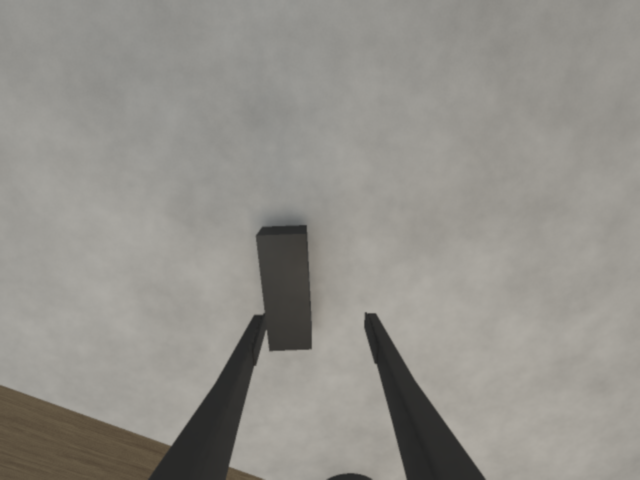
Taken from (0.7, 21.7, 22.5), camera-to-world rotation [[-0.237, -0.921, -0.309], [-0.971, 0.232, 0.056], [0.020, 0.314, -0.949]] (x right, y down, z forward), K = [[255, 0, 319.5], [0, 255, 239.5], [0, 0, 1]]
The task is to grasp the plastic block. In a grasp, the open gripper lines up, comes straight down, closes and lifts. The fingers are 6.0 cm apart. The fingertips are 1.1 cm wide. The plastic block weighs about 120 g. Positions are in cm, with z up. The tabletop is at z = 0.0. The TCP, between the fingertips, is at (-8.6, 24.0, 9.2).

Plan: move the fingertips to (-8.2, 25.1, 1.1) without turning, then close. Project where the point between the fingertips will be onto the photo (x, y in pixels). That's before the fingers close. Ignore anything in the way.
(302, 264)

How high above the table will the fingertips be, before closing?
1.1 cm

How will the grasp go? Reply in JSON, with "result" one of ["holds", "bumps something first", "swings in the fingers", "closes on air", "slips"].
{"result": "bumps something first"}
